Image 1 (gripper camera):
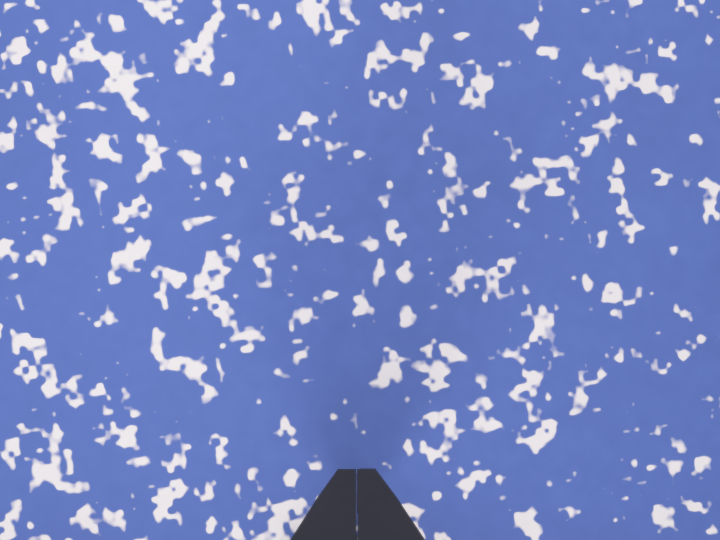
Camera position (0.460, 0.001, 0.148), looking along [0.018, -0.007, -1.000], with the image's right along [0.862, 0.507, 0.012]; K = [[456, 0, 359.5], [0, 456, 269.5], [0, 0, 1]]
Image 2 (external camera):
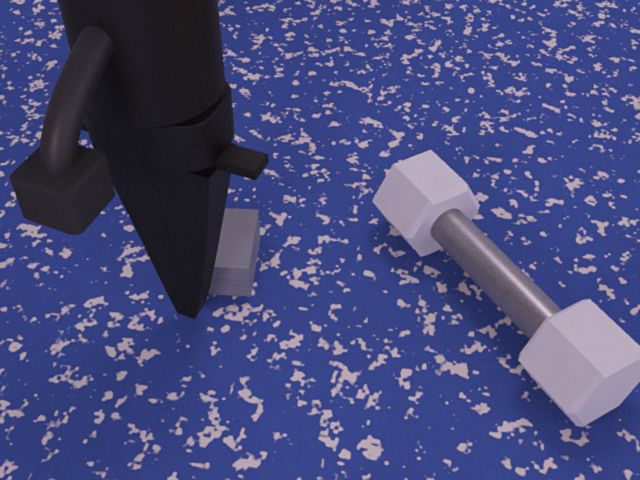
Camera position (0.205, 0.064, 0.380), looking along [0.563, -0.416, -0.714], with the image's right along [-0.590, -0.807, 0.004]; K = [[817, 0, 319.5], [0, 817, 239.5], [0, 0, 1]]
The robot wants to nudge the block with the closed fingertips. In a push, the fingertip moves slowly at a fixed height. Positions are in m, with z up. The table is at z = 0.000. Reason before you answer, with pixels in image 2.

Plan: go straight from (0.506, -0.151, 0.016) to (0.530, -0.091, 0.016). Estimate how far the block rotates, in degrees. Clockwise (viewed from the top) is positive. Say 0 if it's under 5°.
Center of mass: (227, 251)
Path: (309, 225) to (209, 243)
Looking along the push, its line passes 0.006 m right of the center of mass.
Pushing on the right turns it counterclockwise.
Answer: -45
